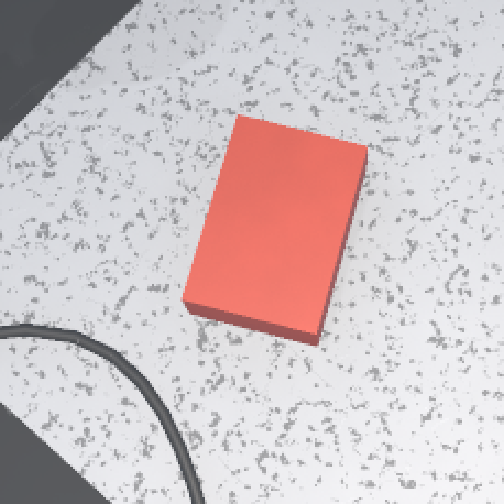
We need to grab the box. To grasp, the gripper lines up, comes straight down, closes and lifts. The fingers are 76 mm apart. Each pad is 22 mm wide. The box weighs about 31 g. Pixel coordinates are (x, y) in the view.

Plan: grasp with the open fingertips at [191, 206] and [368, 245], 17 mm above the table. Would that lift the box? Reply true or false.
true
